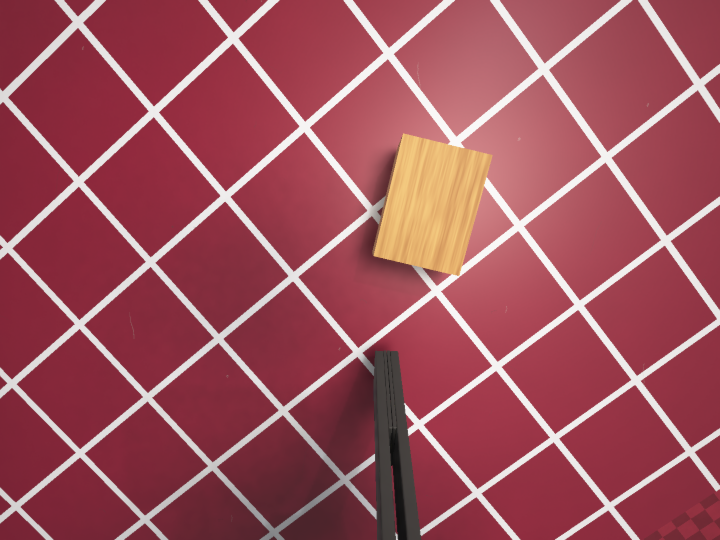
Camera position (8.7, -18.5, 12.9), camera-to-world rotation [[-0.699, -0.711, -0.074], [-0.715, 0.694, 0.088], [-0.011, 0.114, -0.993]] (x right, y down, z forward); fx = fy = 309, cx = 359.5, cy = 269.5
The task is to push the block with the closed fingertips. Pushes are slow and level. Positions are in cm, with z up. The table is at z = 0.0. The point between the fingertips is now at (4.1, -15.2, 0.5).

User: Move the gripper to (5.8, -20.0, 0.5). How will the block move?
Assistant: It slides, and turns counterclockwise by about 20° (seen from above).

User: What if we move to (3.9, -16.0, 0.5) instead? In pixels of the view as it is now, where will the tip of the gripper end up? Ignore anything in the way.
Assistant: (402, 360)

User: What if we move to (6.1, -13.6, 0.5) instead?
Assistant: (323, 360)
